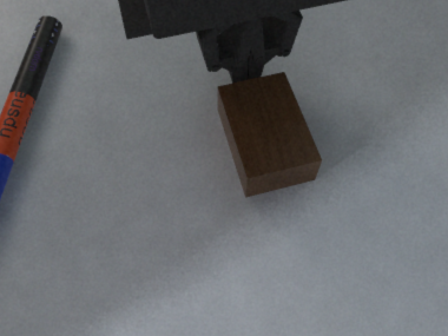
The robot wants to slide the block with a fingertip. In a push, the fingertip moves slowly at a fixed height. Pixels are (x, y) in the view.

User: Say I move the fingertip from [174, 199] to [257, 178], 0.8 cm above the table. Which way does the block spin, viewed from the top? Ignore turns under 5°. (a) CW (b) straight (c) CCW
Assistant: c
